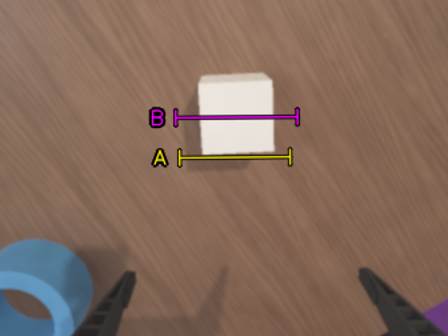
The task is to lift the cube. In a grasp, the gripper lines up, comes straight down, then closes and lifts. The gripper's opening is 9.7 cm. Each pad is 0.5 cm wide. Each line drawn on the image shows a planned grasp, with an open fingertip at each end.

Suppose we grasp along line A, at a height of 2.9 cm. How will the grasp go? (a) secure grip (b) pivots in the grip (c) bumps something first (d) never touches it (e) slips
d
